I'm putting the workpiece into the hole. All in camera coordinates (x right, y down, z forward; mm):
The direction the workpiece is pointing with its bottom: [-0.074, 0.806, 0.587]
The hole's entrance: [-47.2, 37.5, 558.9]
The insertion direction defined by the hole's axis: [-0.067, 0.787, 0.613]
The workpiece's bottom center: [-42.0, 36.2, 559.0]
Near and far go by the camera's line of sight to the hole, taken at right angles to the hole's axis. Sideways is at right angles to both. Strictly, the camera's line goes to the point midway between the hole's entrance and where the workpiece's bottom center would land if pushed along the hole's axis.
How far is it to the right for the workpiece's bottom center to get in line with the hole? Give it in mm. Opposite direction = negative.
-5.1

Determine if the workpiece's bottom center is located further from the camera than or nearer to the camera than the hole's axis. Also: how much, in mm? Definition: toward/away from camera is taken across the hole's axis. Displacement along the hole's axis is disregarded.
Further, 0.6 mm

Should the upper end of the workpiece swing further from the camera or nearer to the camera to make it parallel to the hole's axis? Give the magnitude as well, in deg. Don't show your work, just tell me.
Nearer, 2°

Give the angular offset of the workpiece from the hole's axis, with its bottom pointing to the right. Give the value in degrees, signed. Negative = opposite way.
-1
